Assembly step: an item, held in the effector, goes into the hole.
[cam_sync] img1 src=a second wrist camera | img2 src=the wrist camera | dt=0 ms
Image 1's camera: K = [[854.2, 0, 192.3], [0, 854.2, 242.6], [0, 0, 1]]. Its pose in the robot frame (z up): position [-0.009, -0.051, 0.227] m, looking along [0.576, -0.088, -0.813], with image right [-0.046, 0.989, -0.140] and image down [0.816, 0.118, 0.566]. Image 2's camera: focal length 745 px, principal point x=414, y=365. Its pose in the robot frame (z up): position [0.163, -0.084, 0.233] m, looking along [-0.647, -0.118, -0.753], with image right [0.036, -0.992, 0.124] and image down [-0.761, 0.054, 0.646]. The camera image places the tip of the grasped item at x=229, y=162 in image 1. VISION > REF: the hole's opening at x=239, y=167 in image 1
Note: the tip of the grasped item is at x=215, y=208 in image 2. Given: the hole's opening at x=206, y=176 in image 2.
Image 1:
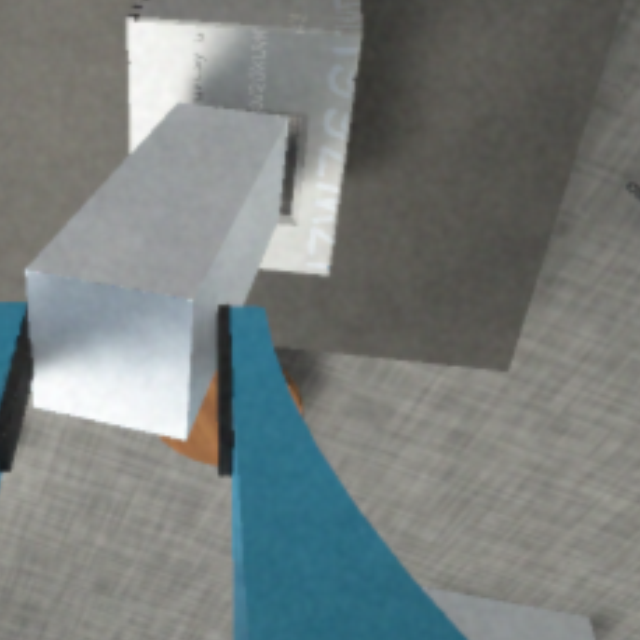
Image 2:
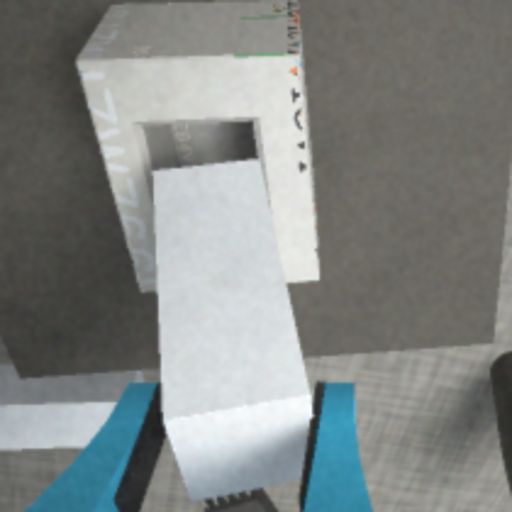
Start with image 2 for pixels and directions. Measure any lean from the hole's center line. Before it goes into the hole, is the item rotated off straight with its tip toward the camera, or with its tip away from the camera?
It's rotated with its tip toward the camera.

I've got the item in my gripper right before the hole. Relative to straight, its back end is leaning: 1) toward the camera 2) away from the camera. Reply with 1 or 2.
2

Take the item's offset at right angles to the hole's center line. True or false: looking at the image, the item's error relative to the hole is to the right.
True

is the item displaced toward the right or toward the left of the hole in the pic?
toward the right

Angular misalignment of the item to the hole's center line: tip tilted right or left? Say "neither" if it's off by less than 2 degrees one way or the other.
left

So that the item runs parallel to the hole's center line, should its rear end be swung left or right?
left

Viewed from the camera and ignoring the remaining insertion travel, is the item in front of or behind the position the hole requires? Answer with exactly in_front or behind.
behind
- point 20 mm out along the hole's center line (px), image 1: x=229, y=217
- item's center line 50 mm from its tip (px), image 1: x=154, y=281
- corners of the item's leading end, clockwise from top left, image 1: x=177, y=102, x=289, y=116, x=278, y=220, x=174, y=203
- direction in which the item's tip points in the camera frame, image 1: [0.27, -0.45, 0.85]
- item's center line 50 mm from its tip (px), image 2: x=236, y=363
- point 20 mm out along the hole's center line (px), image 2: x=198, y=219
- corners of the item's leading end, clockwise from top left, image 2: x=152, y=170, x=259, y=158, x=270, y=241, x=174, y=254
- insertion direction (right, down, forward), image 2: [-0.12, -0.65, 0.75]
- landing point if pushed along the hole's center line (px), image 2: x=217, y=194
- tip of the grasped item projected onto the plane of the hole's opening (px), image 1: x=232, y=147

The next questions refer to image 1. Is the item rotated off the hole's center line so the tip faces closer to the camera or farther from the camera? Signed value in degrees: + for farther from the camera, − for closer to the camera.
+6

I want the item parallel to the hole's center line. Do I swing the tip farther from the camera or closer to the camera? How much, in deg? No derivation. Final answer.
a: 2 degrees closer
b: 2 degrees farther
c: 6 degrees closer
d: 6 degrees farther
c

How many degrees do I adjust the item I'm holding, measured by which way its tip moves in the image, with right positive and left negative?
-8°

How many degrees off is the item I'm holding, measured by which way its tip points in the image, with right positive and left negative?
8°

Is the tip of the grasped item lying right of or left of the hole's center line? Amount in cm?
left, 0.23 cm

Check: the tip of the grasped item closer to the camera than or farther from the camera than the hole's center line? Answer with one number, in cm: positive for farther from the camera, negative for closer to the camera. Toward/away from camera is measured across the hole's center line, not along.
-0.44
